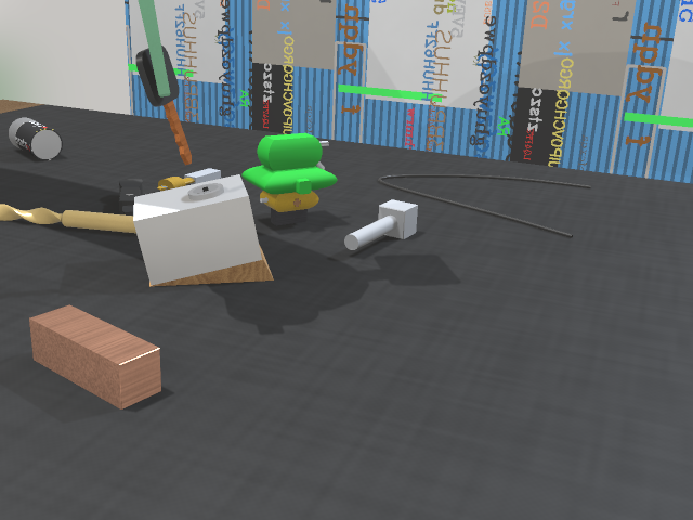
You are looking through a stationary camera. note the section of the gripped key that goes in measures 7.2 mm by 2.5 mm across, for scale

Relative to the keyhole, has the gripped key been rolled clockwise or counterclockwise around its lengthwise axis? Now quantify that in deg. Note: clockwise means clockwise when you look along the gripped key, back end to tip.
Hard to tell from this view: probably between 50 deg clockwise and 15 deg clockwise. I'd look again from closer, or from another side.
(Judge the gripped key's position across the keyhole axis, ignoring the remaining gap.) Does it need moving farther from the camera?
Yes.
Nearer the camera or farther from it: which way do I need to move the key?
Farther from it.
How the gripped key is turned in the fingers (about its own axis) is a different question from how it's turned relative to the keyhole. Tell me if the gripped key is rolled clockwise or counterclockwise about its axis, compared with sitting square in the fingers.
Clockwise
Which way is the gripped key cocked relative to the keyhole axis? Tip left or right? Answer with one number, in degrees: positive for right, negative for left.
+5
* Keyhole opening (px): [205, 189]
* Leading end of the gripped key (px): [188, 163]
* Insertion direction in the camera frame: [0.15, 0.91, 0.38]
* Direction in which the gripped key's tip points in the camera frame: [0.25, 0.90, 0.37]
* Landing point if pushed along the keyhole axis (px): [195, 195]
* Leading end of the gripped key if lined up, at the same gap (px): [198, 158]
